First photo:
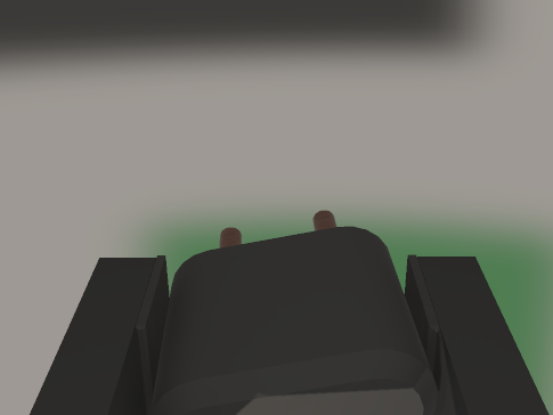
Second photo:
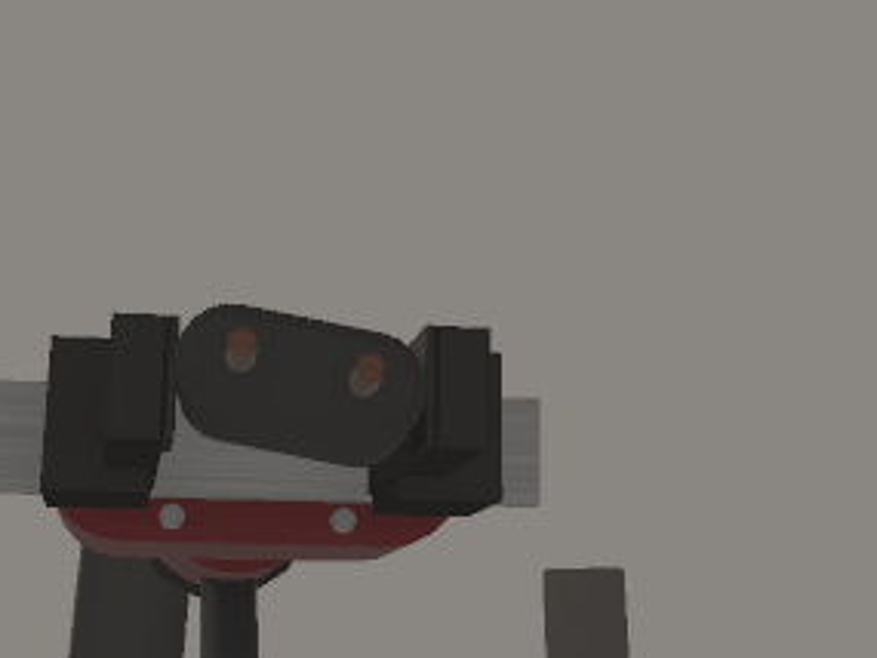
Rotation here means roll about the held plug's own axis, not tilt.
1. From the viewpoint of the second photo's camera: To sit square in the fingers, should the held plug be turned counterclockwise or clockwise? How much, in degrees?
Counterclockwise, 10°

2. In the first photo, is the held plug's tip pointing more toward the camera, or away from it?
Away

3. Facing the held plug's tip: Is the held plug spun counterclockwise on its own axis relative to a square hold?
No
